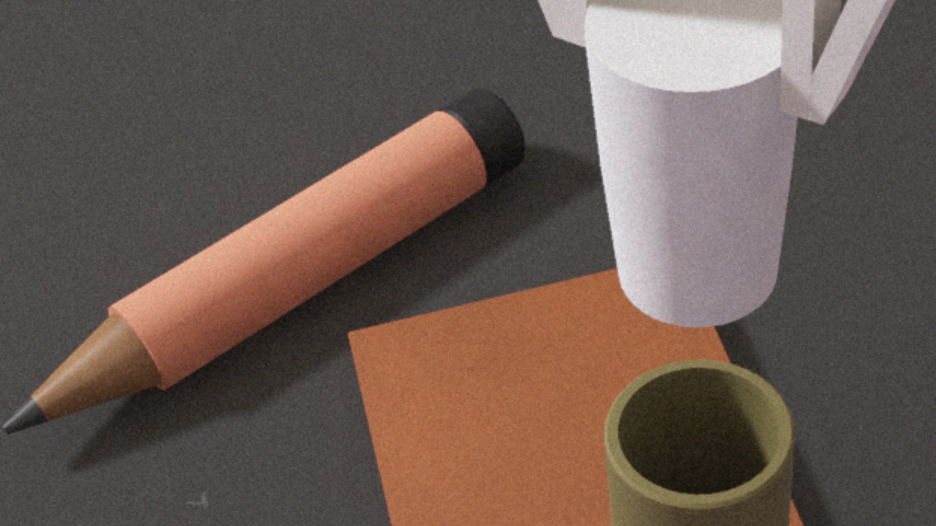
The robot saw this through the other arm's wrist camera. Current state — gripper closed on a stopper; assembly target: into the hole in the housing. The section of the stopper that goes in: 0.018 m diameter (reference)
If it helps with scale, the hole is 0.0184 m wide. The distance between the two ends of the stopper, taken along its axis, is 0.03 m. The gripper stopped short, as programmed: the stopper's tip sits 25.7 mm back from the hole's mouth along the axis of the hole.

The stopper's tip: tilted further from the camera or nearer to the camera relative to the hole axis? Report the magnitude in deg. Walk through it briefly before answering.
Tip at (698, 268)
30 mm back along its center line: (694, 24)
If it were straight, that would be at (695, 24)
The difference has a component of 0.6 px nearer to the camera
At about 7.07 px/mm, that's 0.6 / 7.07 = 0.1 mm
Its back end leans asin(0.1 / 30) = 0° that way
So: 0°

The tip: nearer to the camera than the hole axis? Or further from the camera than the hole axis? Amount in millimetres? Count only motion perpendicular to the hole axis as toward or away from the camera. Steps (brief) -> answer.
Tip at (698, 268), hole at (699, 429)
Gap along the axis ≈ 25.7 mm
Pushed straight in, it lands at (699, 427)
Its miss has a component of 1.1 px further from the camera
Scale that way ≈ 6.89 px/mm
Offset = 1.1 / 6.89 = 0.2 mm
So: Further, 0.2 mm

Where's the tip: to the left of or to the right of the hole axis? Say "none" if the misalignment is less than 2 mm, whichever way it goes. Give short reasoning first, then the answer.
Tip at (698, 268), hole at (699, 429)
Gap along the axis ≈ 25.7 mm
Pushed straight in, it lands at (699, 427)
Its miss has a component of 0.8 px to the right
Scale that way ≈ 8.83 px/mm
Offset = 0.8 / 8.83 = 0.1 mm
So: none

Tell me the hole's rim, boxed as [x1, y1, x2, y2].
[618, 367, 780, 494]

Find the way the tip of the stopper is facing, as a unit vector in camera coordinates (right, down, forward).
[0.06, 0.65, 0.76]

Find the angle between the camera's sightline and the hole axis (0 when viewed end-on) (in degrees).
39°
